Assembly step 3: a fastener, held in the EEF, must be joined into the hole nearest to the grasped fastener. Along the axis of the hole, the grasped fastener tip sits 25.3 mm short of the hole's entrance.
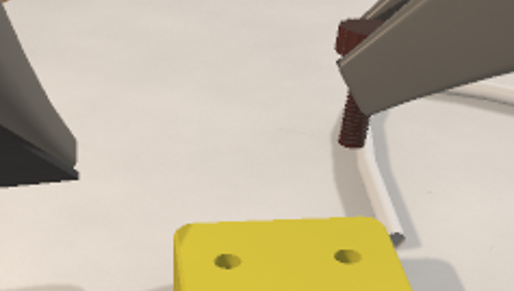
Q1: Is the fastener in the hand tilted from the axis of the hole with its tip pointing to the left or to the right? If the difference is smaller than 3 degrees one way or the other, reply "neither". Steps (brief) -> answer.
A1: Tip at [351, 144]
20 mm back along its center line: [370, 47]
If it were straight, that would be at [362, 50]
The difference has a component of 7.7 px to the right
At about 5.01 px/mm, that's 7.7 / 5.01 = 1.5 mm
Its upper end leans asin(1.5 / 20) = 4° that way, so its tip points to the left
Answer: left
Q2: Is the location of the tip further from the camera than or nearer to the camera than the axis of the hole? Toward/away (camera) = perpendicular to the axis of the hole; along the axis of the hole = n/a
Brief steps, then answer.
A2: Tip at [351, 144], hole at [347, 256]
Gap along the axis ≈ 25.3 mm
Pushed straight in, it lands at [338, 247]
Its miss has a component of 8.1 px further from the camera
Scale that way ≈ 2.3 px/mm
Offset = 8.1 / 2.3 = 3.5 mm
Answer: further
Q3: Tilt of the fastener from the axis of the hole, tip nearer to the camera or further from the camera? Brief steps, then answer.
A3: If it were straight, the fastener would be seen about 64° from end-on
It's seen about 72° from end-on
Its upper end leans 72 - 64 = 8° further from the camera, so its tip points nearer to the camera
Answer: nearer
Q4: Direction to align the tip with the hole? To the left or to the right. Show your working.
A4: Tip at [351, 144], hole at [347, 256]
Gap along the axis ≈ 25.3 mm
Pushed straight in, it lands at [338, 247]
Its miss has a component of 10.7 px to the left
Scale that way ≈ 4.43 px/mm
Offset = 10.7 / 4.43 = 2.4 mm
Answer: right
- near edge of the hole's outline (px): [346, 263]
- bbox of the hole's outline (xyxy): [333, 249, 361, 263]
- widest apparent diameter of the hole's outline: 28 px
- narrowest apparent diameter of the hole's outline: 14 px
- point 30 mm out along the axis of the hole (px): [364, 131]
